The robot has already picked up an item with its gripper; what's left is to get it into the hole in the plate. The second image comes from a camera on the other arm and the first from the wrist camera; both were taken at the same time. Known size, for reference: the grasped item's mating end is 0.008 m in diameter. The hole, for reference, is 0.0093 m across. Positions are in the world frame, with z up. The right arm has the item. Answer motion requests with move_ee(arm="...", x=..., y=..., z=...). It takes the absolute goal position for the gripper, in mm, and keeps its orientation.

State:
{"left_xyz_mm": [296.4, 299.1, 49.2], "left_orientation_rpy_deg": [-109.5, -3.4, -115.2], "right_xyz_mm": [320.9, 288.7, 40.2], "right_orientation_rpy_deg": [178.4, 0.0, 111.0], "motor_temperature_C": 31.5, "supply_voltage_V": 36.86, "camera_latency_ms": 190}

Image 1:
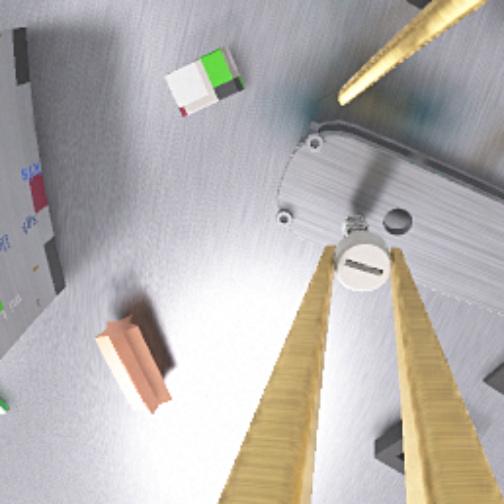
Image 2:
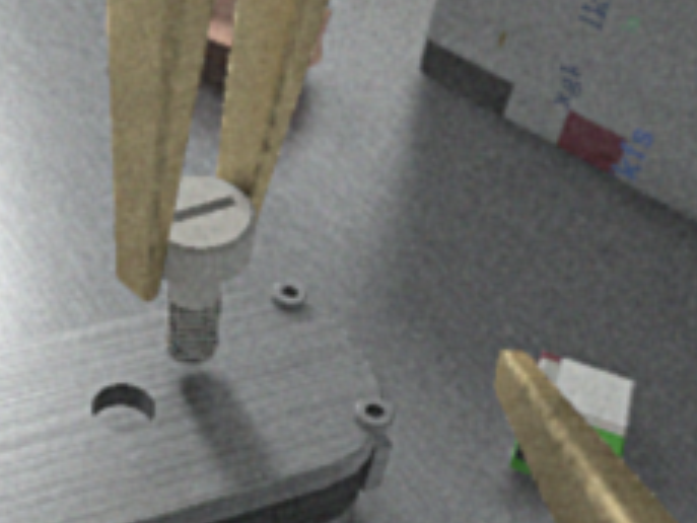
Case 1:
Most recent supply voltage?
36.86 V
